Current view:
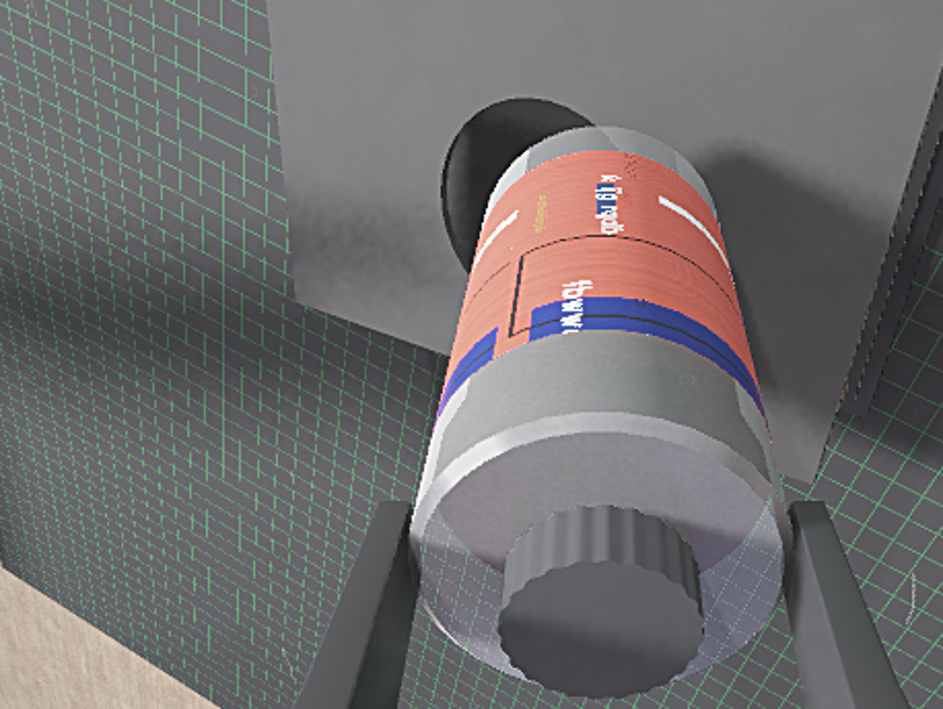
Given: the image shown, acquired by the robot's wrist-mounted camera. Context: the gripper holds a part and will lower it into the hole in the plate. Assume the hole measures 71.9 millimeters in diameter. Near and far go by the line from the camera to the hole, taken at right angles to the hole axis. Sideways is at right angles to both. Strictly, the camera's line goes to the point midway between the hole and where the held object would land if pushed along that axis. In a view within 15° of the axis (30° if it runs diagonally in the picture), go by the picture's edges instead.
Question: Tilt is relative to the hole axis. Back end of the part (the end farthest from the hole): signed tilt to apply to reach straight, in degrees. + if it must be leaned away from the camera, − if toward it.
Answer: 18°
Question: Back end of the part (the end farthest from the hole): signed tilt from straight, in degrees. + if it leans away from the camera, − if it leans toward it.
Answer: -18°
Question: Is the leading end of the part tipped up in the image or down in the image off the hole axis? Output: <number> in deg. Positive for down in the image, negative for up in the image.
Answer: -19
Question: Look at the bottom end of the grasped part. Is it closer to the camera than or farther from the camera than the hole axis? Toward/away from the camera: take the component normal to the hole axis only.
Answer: closer
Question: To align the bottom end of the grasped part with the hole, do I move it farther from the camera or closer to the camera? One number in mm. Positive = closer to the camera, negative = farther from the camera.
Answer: -31
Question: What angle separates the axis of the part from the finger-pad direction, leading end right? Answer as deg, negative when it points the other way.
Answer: 0
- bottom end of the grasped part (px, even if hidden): (601,241)
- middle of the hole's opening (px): (539,220)
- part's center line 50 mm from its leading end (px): (601,337)
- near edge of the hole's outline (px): (624,158)
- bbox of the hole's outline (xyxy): [441, 98, 647, 328]
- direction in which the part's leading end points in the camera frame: [0.00, -0.62, 0.79]
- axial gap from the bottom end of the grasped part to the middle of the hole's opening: 27 mm
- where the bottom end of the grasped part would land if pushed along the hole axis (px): (640,211)
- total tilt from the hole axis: 26°
